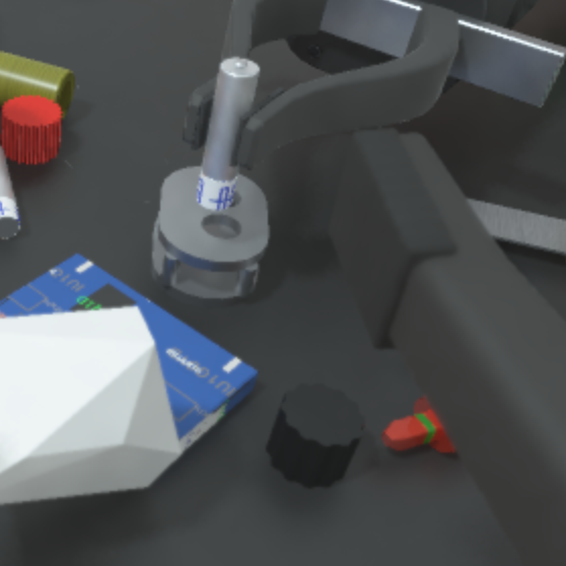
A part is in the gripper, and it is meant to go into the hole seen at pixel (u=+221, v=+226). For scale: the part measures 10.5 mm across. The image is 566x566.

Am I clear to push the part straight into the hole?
No. Shift the part 4.0 mm right and 10.0 mm away from the camera. Then guide it straight in.
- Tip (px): (213, 200)
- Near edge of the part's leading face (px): (211, 210)
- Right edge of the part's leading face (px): (230, 203)
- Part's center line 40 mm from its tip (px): (237, 79)
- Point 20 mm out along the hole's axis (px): (234, 174)
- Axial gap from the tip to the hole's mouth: 15.9 mm
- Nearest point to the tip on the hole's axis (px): (231, 185)
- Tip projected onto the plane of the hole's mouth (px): (204, 242)
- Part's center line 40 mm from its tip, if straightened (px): (241, 81)
